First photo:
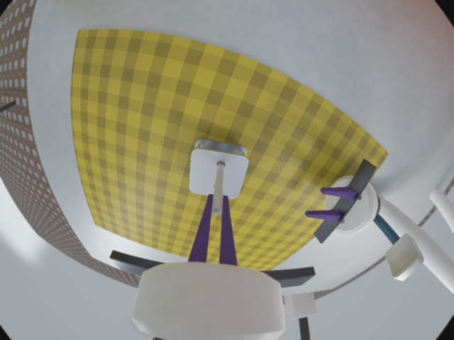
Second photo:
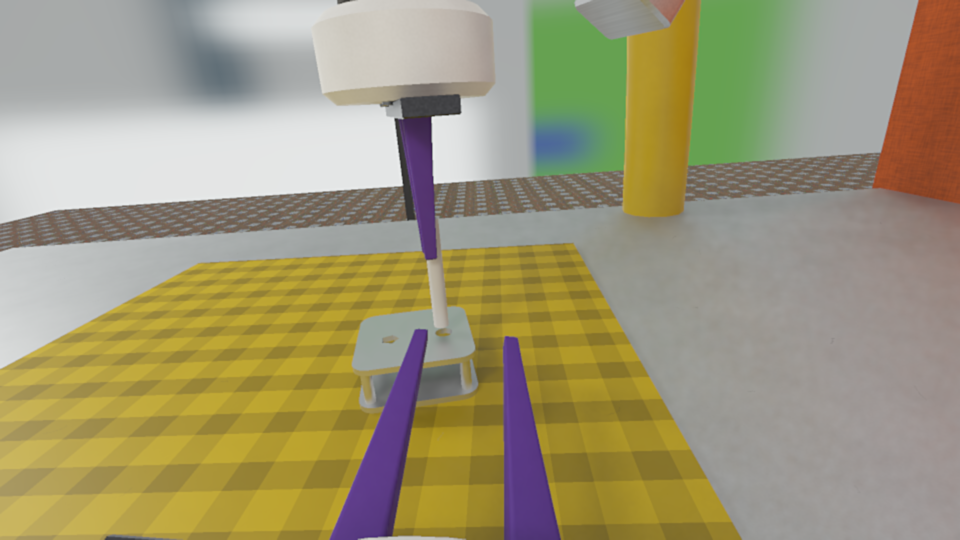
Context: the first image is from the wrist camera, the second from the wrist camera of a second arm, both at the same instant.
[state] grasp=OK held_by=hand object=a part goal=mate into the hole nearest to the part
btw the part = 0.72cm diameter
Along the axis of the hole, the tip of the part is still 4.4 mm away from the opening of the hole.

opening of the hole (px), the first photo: (220, 164)
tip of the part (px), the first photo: (220, 167)
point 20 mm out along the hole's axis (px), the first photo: (219, 177)
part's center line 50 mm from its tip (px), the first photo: (217, 207)
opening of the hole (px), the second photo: (443, 332)
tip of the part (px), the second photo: (441, 324)
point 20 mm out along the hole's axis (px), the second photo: (439, 295)
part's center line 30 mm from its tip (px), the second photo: (435, 268)
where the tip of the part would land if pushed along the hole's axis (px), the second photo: (442, 332)
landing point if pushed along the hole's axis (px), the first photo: (220, 165)

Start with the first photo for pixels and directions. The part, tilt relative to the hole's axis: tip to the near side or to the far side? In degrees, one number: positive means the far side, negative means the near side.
0.1
